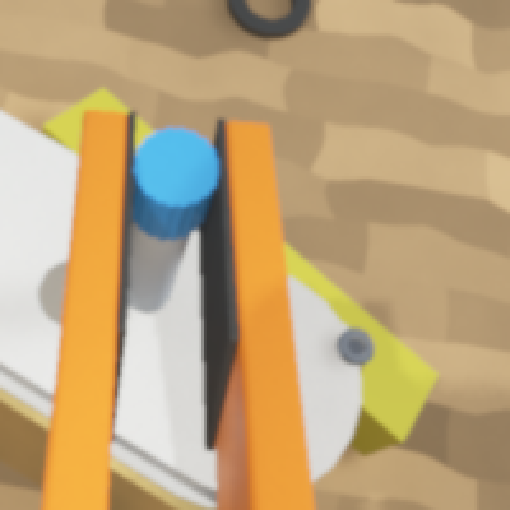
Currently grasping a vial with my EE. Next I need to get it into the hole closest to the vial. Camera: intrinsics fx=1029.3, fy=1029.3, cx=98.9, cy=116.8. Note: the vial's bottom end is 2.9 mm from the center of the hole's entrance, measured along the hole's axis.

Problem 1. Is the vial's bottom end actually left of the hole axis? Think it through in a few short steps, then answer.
Tip at [145, 289], hole at [73, 292]
Gap along the axis ≈ 2.9 mm
Pushed straight in, it lands at [143, 294]
Its miss has a component of 66.6 px right
Scale that way ≈ 6.03 px/mm
Offset = 66.6 / 6.03 = 11.0 mm
Answer: no
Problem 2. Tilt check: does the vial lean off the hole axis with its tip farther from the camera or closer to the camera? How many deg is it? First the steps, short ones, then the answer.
Tip at [145, 289]
30 mm back along its center line: [162, 223]
If it were straight, that would be at [172, 232]
The difference has a component of 4.8 px farther from the camera
At about 6.82 px/mm, that's 4.8 / 6.82 = 0.7 mm
Its upper end leans asin(0.7 / 30) = 1° that way, so its tip points closer to the camera
Answer: closer, 1°
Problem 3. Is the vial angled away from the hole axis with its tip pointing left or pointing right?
right
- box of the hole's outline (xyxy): [39, 259, 107, 326]
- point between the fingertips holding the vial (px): [168, 172]
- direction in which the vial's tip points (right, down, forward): [-0.04, 0.46, 0.89]
